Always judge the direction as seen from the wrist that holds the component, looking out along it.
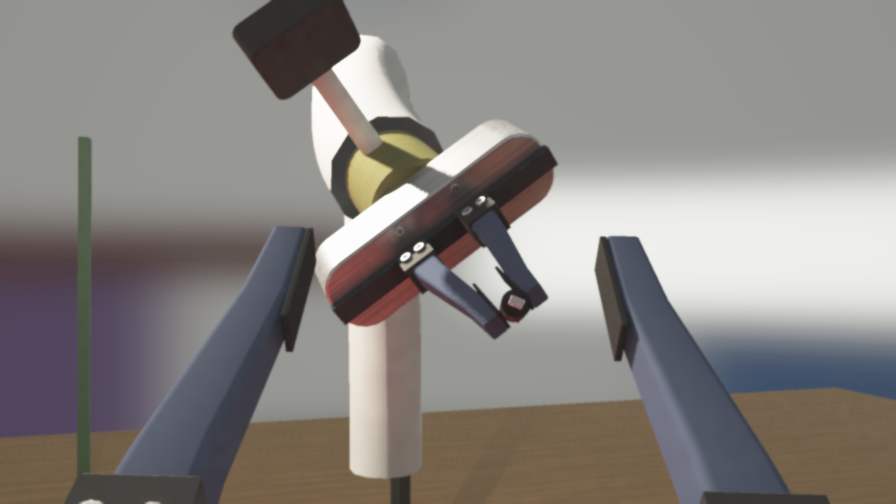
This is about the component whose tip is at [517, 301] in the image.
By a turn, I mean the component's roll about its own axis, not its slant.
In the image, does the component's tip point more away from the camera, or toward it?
toward

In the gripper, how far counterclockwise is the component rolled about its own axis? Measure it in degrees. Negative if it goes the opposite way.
-29
